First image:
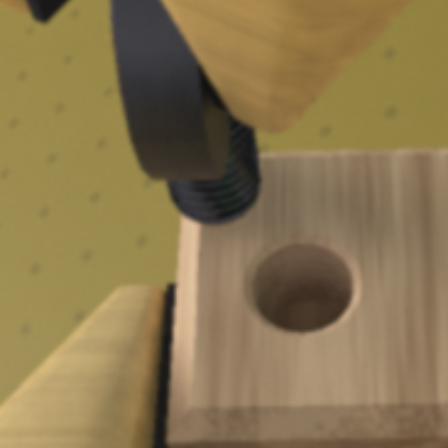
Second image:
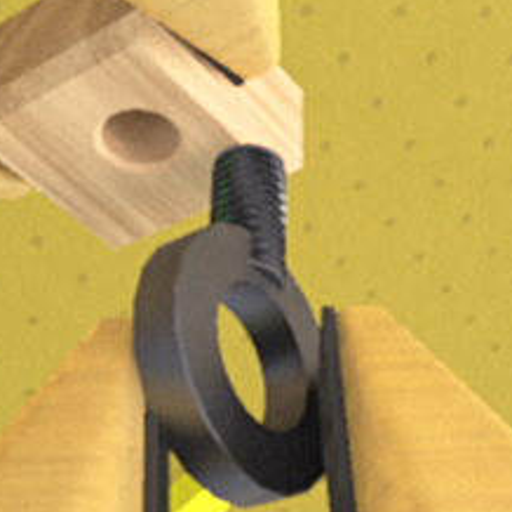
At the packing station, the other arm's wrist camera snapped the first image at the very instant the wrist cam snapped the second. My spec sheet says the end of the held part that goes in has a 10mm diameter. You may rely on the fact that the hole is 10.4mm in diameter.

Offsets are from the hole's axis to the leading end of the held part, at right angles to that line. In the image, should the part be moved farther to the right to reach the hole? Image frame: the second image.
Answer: No

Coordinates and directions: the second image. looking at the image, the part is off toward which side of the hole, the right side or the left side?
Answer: the right side

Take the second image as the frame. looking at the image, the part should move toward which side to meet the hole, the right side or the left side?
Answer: the left side

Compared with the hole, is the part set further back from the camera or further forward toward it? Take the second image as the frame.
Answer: Further back

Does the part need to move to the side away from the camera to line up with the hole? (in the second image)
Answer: No

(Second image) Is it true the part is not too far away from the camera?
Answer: No
